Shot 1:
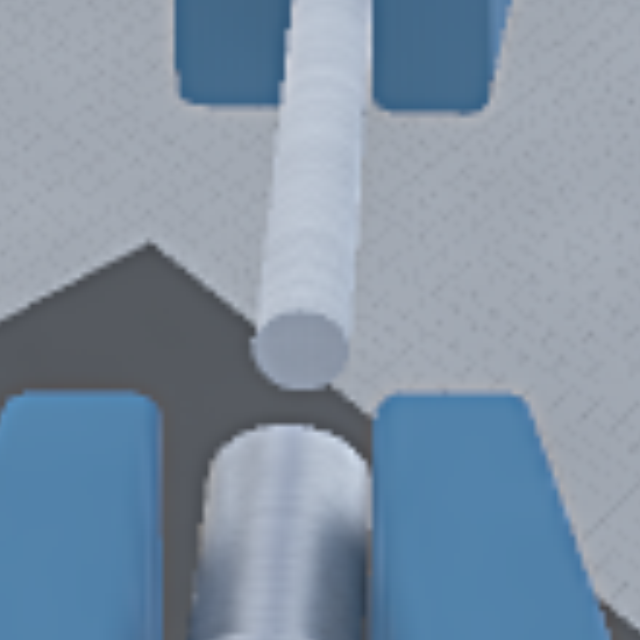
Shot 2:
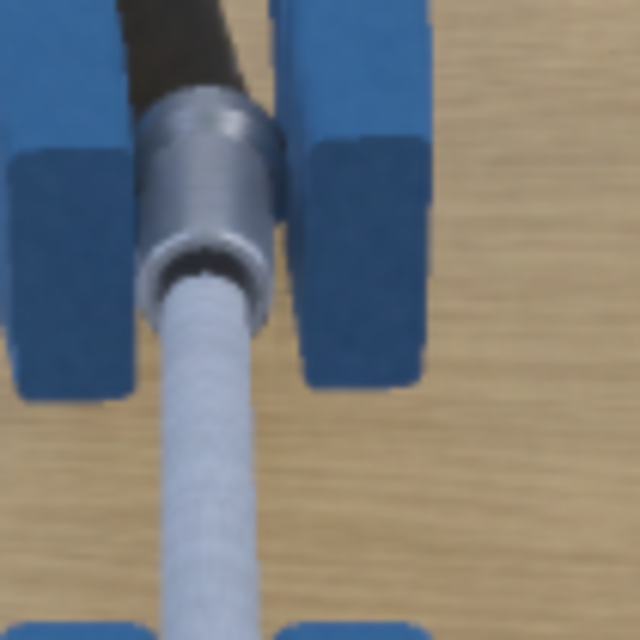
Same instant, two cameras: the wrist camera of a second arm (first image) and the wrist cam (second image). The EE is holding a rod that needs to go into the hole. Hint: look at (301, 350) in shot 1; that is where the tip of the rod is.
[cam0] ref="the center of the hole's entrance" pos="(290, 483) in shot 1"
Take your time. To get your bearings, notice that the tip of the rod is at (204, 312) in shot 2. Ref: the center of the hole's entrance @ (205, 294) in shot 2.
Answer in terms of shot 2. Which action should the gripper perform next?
Swing the rod's rear end 6° toward the camera, pivoting on its tip. Shift the rod 3.0 mm away from the camera. Then slide it straight in.

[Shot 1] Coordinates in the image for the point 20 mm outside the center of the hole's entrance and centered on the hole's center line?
(311, 272)

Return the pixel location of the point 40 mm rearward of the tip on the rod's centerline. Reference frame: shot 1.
(328, 41)

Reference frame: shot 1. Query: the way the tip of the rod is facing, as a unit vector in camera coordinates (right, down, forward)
[-0.04, 0.45, -0.89]

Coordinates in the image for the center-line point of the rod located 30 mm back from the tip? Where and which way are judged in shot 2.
(209, 583)

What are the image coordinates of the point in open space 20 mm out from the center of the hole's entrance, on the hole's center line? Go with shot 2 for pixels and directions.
(204, 431)

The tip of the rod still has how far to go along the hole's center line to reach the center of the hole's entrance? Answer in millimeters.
8.7 mm

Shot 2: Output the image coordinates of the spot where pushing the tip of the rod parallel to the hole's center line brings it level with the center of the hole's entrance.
(204, 256)

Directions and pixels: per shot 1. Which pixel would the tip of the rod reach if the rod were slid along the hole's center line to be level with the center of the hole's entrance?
(291, 445)
